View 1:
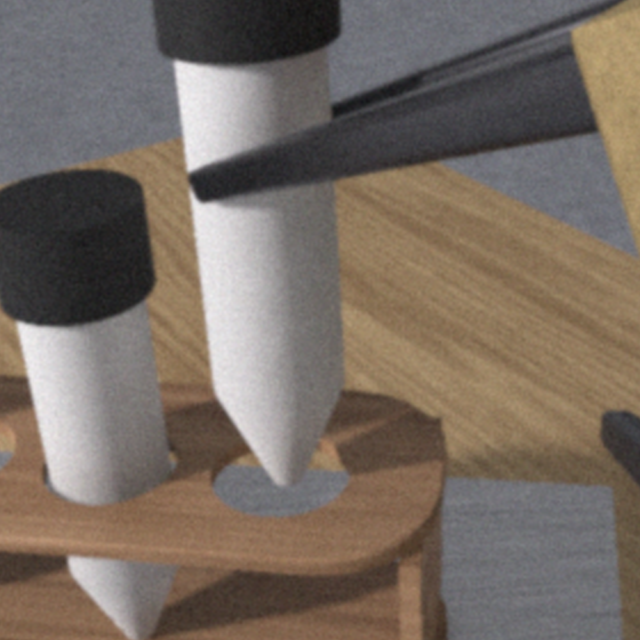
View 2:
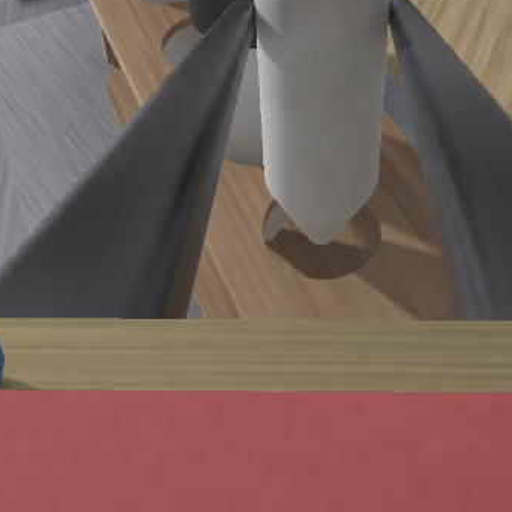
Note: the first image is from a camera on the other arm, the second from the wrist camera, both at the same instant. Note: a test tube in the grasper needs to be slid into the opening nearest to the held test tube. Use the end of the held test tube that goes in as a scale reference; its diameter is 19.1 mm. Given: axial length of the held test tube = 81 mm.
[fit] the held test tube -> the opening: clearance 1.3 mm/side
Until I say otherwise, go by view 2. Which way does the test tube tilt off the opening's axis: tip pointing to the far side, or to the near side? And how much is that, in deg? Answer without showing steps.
0°
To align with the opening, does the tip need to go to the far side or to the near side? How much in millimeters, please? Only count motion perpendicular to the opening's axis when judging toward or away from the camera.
Far side, 1.7 mm
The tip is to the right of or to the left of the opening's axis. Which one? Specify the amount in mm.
Left, 0.1 mm
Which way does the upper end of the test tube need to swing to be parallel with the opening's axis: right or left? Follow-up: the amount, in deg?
0°
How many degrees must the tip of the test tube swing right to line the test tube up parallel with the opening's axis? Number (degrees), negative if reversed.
0
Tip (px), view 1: (287,476)
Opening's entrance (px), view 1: (280,473)
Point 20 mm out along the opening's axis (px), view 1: (269,361)
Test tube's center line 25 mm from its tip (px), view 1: (275,333)
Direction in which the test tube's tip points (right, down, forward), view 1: [0.09, 0.86, 0.51]
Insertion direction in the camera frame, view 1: [0.09, 0.86, 0.51]
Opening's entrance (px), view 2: (322,226)
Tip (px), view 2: (321,233)
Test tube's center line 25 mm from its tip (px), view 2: (321,138)
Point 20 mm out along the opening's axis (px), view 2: (322,152)
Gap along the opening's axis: 0.1 mm
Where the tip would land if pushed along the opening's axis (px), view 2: (321,234)
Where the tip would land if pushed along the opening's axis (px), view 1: (288,477)
